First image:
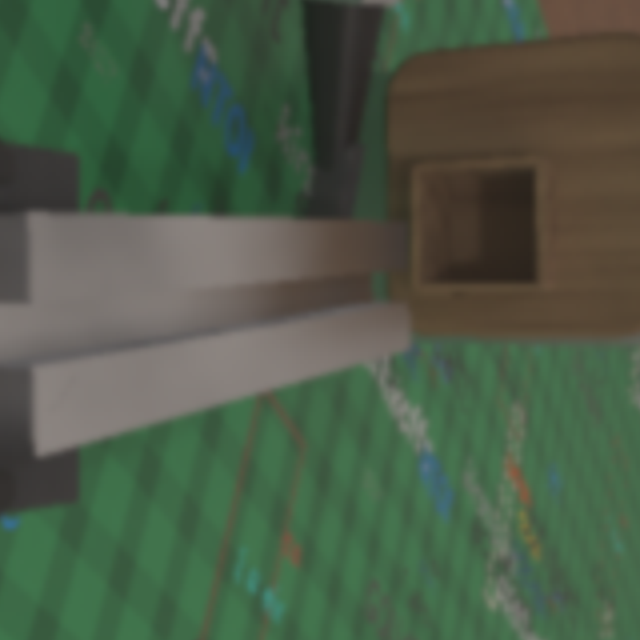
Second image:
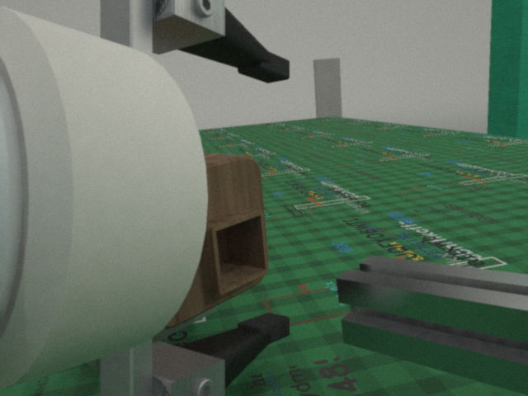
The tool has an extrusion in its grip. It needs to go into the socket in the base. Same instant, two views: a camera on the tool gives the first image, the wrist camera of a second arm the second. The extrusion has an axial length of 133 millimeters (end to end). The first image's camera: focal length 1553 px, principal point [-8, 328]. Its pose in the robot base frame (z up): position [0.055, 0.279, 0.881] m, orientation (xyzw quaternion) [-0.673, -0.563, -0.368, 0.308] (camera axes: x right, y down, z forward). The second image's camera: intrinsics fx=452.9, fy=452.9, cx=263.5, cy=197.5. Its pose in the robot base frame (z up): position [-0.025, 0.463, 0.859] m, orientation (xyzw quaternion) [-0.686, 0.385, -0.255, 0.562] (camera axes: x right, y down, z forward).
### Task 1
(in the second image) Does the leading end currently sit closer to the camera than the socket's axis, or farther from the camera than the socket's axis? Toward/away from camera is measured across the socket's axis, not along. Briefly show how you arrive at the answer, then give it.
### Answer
The second image: leading end at [358, 297], socket at [242, 251]
The first image: leading end at [345, 286], socket at [477, 226]
Let g be the gap along the axis, d the offset away from the second image's camera, and s the offset downward in the second image
s ≈ 3.8 mm
In the second image it looks 37.3 mm out along the axis: 0.71 g + 0.7 d - 0.01 s = 37.3
In the first image it looks 11.8 mm across the axis (down is positive): 0.93 d - 0.37 s = 11.8
Solving: g = 38.6 mm, d = 14.2 mm
Answer: farther

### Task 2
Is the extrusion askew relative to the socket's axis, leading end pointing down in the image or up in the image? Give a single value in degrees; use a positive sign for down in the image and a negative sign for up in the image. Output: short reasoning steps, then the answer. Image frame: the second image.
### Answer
Leading end at [358, 297]
30 mm back along its center line: [460, 317]
If it were straight, that would be at [459, 328]
The difference has a component of 10.2 px up in the image
At about 3.96 px/mm, that's 10.2 / 3.96 = 2.6 mm
Its tail end leans asin(2.6 / 30) = 5° that way, so its leading end points down in the image
Answer: 5

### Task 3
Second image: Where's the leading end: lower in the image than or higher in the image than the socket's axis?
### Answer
lower
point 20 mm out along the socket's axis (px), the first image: [444, 222]
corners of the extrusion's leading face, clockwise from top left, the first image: [283, 226], [407, 221], [409, 349], [285, 349]
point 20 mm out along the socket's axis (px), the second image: [286, 263]
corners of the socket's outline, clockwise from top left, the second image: [215, 231], [260, 215], [265, 269], [222, 290]
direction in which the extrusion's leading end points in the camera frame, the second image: [-0.73, -0.02, 0.68]
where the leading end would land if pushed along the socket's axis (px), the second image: [265, 269]
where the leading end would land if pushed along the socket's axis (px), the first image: [419, 286]
